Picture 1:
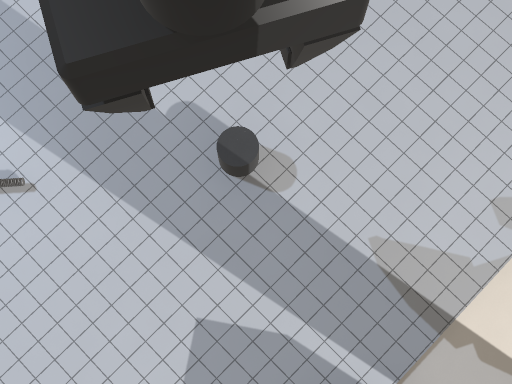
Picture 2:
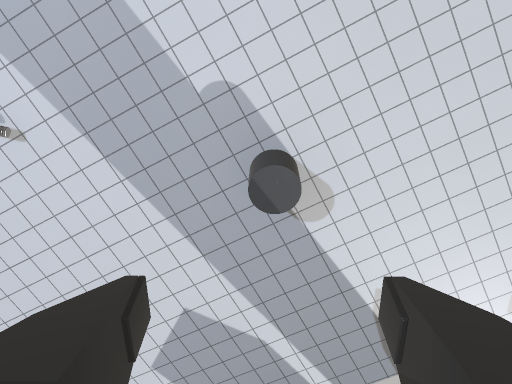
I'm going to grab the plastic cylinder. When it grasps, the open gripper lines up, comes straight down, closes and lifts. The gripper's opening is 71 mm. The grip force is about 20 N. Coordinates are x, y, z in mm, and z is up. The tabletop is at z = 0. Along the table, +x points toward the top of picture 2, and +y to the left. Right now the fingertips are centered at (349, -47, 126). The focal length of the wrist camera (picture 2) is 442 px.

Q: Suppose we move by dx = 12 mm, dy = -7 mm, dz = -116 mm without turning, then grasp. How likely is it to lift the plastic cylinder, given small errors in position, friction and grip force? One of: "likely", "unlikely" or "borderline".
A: borderline
